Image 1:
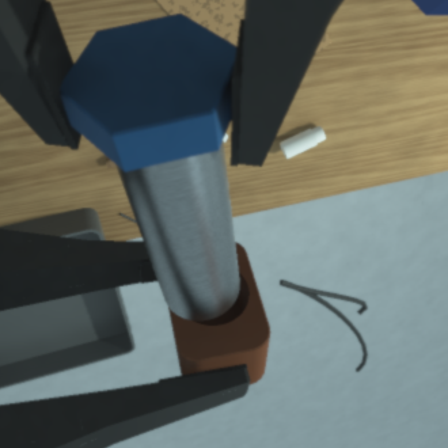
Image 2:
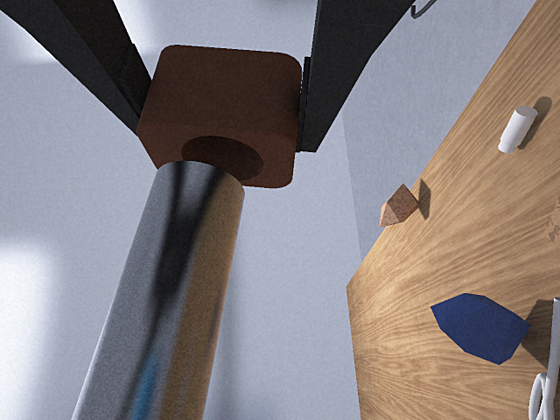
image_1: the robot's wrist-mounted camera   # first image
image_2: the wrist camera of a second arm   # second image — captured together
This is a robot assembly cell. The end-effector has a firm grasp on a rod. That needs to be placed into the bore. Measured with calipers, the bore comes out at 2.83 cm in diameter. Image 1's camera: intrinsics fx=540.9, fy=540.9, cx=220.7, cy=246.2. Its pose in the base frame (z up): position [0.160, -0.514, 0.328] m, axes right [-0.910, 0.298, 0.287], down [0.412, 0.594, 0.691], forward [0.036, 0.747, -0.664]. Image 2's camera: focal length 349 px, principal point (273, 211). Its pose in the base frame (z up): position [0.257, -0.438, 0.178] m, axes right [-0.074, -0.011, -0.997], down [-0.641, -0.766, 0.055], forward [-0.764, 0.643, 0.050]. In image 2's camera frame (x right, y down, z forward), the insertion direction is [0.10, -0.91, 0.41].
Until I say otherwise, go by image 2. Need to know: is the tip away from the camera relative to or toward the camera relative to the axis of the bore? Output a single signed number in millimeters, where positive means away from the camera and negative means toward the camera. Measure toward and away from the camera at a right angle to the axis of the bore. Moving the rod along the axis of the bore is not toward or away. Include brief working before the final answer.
Image 2: tip at (202, 183), bore at (222, 160)
Image 1: tip at (201, 288), bore at (213, 293)
Let g be the gap along the axis, d the offset away from image 2's camera, and s the offset to the right in image 2
s ≈ -5.2 mm
In image 2 it looks 8.1 mm out along the axis: 0.86 g + 0.51 d + 0.01 s = 8.1
In image 1 it looks -4.0 mm across the axis (right is positive): 1.0 d + 0.07 s = -4.0
Solving: g = 11.6 mm, d = -3.6 mm
Answer: -3.6

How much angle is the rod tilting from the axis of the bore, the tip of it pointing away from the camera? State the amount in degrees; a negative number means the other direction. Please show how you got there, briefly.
If it were straight, the rod would be seen about 63° from end-on
It's seen about 59° from end-on
Its tail end leans 63 - 59 = 4° toward the camera, so its tip points away from the camera
Answer: +4

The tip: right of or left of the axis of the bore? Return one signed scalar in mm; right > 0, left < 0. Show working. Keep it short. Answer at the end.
Tip at (202, 183), bore at (222, 160)
Gap along the axis ≈ 11.8 mm
Pushed straight in, it lands at (208, 151)
Its miss has a component of 15.6 px left
Scale that way ≈ 3.02 px/mm
Offset = 15.6 / 3.02 = 5.2 mm
Answer: -5.2

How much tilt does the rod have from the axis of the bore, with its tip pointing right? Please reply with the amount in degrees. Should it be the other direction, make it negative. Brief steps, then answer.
Tip at (202, 183)
50 mm back along its center line: (158, 349)
If it were straight, that would be at (167, 351)
The difference has a component of 8.4 px left
At about 4.06 px/mm, that's 8.4 / 4.06 = 2.1 mm
Its tail end leans asin(2.1 / 50) = 2° that way, so its tip points right
Answer: +2
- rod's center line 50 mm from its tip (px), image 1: (181, 203)
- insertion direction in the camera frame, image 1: [0.01, 0.59, 0.81]
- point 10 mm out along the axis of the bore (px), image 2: (218, 186)
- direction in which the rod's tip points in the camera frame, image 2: [0.12, -0.87, 0.48]
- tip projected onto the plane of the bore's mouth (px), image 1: (202, 304)

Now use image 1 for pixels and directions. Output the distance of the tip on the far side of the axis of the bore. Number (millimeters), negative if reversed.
-4.8

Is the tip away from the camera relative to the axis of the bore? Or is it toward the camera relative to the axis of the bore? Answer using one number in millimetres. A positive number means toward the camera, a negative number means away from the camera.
+4.8

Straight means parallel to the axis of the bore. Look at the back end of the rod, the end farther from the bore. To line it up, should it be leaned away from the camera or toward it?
Away

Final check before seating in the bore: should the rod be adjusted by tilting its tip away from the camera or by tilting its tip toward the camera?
It should be adjusted by tilting its tip 2° toward the camera.
